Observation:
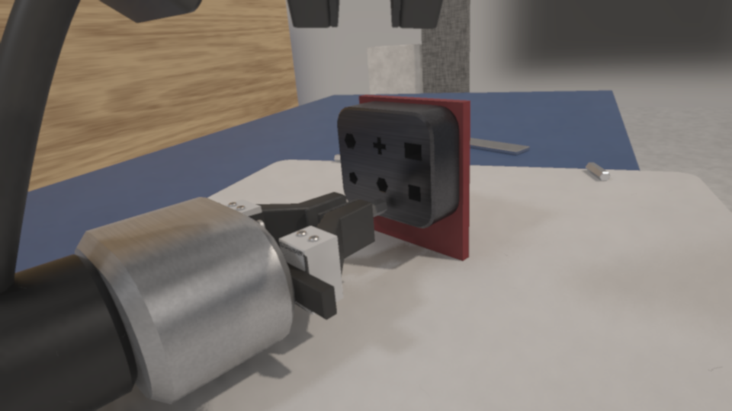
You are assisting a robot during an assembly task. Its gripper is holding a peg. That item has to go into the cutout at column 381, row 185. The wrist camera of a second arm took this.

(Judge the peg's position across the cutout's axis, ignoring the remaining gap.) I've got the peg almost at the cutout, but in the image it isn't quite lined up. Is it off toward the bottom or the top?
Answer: bottom
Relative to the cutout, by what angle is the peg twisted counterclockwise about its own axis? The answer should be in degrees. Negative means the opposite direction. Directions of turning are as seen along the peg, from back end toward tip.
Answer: -16
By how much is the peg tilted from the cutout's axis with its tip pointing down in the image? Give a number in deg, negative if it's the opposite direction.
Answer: 2
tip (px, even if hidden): (382, 205)
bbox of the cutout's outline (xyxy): [376, 177, 387, 192]
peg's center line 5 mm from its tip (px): (376, 207)
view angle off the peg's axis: 42°
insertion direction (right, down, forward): [0.72, -0.30, 0.63]
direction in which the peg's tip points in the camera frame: [0.65, -0.24, 0.72]
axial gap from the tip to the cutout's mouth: 3 mm
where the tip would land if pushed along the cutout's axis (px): (386, 203)
